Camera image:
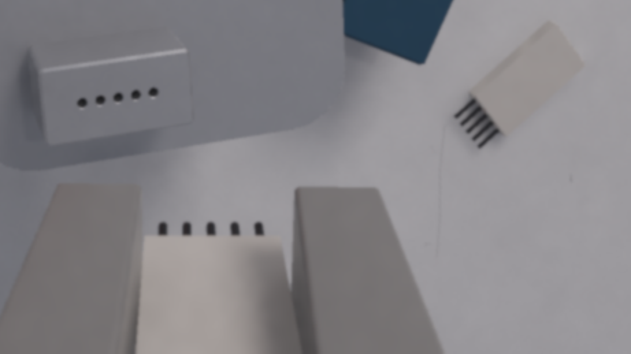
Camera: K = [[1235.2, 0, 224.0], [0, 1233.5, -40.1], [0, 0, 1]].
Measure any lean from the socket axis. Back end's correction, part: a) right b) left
a
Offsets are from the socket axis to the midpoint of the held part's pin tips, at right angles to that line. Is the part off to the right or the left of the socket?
It's off to the right.
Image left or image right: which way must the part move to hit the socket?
Image left
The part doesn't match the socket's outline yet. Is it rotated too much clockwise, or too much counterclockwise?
It's rotated too much clockwise.
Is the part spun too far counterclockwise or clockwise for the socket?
Clockwise
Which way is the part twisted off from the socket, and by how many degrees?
Clockwise, 5°
